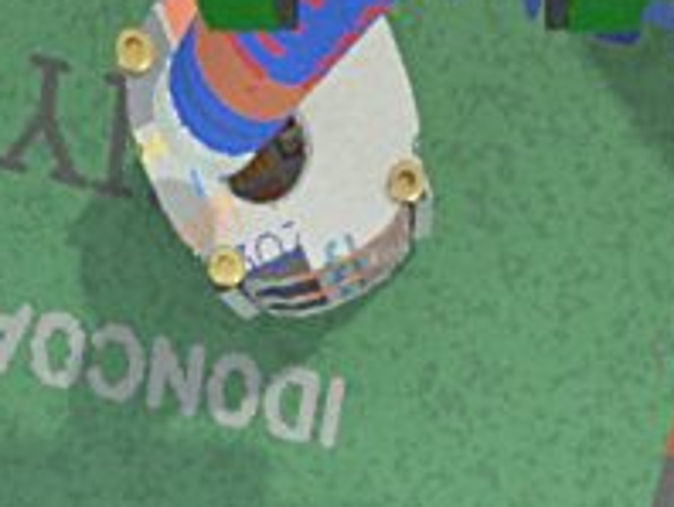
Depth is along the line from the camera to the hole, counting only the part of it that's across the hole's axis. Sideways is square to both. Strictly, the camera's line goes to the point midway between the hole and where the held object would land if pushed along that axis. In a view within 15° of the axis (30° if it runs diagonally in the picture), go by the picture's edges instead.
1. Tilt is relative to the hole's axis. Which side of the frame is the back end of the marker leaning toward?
Right
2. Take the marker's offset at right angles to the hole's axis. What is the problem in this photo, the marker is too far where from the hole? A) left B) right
A
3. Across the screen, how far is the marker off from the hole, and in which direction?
4.4 mm to the left
